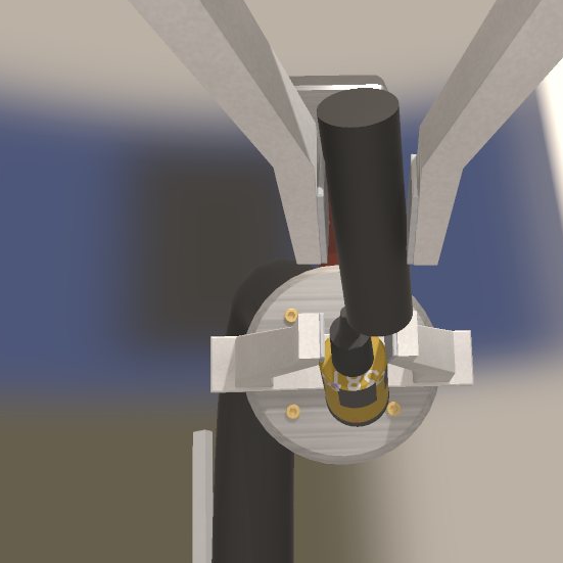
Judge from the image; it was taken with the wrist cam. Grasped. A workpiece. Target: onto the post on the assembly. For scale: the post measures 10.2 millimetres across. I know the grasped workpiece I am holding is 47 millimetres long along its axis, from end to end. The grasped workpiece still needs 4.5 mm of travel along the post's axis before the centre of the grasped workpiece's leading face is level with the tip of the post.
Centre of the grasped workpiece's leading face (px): (379, 314)
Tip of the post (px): (347, 312)
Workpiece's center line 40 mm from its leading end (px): (361, 144)
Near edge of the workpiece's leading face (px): (381, 337)
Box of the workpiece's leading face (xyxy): [346, 292, 412, 337]
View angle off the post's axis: 28°
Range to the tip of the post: 16.1 cm
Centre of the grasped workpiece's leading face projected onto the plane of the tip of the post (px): (380, 324)
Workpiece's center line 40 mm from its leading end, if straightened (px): (374, 197)

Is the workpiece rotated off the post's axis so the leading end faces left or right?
Right

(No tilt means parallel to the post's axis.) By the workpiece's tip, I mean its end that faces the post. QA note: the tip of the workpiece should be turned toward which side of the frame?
Left

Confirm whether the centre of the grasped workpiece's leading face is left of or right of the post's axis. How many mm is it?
Right, 6.7 mm

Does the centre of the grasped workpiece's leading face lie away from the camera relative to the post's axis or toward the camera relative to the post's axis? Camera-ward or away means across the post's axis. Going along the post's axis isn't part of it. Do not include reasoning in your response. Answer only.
Toward

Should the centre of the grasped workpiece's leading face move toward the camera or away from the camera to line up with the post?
Away

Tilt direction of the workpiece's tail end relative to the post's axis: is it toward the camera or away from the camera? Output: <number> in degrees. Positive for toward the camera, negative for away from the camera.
-19
